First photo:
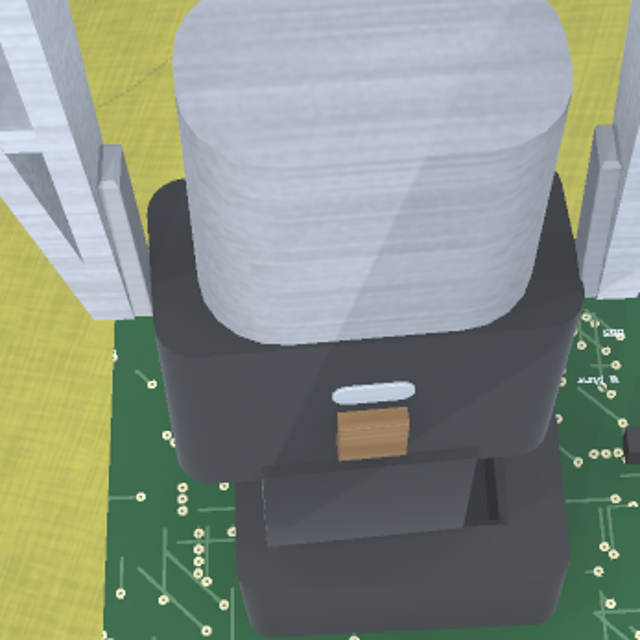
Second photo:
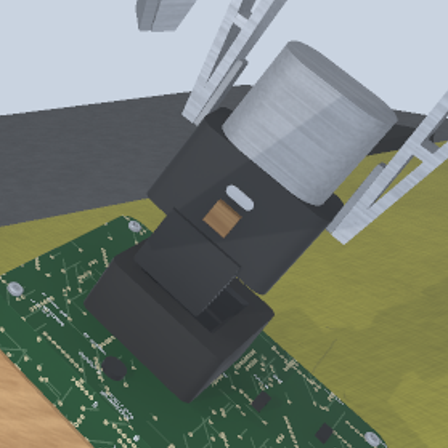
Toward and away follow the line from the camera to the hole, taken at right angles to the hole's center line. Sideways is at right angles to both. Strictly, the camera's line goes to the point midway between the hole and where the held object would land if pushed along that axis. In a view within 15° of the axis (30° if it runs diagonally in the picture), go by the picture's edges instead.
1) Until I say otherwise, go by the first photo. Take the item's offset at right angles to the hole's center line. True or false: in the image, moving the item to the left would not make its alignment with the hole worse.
False

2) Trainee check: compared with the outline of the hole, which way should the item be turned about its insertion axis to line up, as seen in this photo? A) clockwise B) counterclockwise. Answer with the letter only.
A

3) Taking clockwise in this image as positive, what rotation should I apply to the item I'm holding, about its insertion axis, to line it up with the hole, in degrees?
+4°

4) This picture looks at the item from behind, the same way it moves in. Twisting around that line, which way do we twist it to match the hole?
Clockwise.

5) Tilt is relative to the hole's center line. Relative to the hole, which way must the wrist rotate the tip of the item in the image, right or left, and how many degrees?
Right, 3 degrees

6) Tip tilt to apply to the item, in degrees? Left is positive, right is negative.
-3°

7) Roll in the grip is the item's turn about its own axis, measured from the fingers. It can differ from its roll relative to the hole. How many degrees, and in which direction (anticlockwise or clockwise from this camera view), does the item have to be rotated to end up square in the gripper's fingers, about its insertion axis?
4°, clockwise

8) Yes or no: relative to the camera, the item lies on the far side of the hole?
No

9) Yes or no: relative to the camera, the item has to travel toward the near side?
No

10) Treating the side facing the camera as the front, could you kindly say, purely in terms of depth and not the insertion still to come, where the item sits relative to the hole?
In front of it

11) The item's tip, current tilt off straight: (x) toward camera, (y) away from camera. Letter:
x

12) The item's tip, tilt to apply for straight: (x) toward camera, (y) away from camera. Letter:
y
